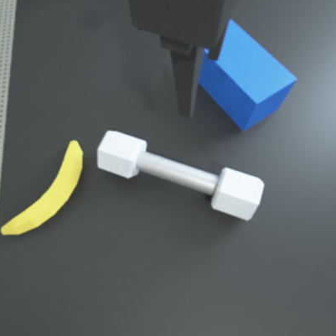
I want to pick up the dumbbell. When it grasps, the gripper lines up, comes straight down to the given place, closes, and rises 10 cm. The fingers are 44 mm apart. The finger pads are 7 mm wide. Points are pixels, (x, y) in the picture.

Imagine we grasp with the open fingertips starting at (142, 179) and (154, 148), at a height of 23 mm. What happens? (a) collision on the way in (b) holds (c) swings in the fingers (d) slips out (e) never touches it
c
